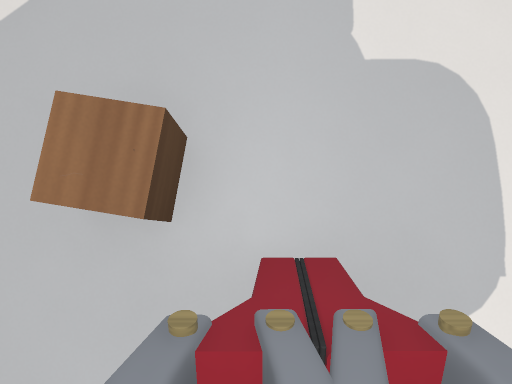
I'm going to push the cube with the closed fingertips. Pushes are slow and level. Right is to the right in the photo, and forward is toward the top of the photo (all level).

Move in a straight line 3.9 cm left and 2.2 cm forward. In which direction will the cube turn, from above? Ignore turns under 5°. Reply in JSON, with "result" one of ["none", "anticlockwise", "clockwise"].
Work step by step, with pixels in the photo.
The push goes from [297, 292] to [134, 200].
In the photo, it goes mostly left.
The center of mass is at [120, 164].
The push's line passes below the center of mass.
Pushing left, below the center of mass, turns it clockwise.
Answer: {"result": "clockwise"}
